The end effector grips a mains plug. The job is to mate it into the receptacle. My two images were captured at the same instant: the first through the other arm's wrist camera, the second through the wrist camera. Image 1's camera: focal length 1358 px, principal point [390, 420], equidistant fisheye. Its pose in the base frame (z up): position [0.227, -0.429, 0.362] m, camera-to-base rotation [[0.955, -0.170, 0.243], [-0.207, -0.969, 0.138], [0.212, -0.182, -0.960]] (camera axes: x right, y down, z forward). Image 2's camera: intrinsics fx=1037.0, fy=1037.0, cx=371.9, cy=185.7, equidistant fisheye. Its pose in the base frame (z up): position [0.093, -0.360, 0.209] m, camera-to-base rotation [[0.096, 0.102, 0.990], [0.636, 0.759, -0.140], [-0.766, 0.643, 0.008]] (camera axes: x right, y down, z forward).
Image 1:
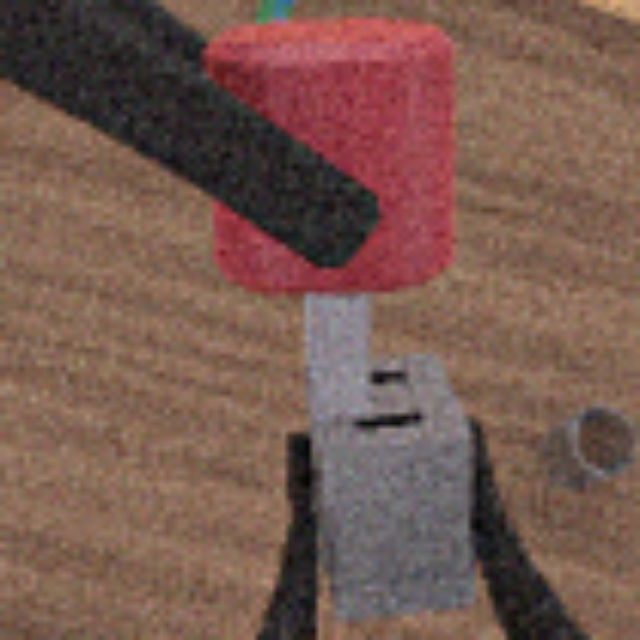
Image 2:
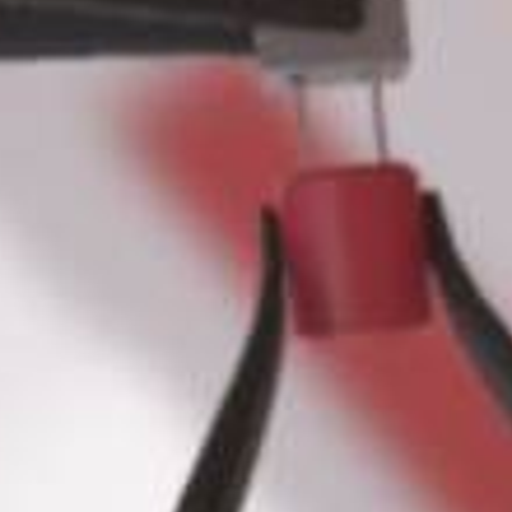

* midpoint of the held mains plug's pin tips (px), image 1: [337, 397]
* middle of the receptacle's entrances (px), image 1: [381, 398]
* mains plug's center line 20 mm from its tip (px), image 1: [333, 238]
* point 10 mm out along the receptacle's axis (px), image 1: [377, 322]
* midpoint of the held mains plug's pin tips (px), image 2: [335, 74]
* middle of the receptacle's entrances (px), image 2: [334, 76]
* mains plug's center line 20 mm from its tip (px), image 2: [348, 193]
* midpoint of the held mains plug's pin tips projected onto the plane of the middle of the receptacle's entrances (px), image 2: [334, 69]
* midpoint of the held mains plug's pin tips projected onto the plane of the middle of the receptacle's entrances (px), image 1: [337, 404]

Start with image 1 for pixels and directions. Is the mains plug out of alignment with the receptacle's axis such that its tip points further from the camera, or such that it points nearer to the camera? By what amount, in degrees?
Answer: 2° nearer

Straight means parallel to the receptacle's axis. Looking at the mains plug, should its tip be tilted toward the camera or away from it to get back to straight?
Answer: away

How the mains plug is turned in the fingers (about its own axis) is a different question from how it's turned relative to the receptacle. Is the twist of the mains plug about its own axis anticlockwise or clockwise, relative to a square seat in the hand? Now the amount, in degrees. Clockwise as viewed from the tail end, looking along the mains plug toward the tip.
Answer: 0°

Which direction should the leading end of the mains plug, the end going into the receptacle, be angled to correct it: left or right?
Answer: right

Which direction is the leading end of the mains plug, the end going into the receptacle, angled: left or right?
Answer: left

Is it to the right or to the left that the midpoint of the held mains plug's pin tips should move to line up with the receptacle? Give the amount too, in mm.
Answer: 5 mm right

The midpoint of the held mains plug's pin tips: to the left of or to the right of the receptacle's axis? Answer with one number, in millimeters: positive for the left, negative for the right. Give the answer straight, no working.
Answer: +5
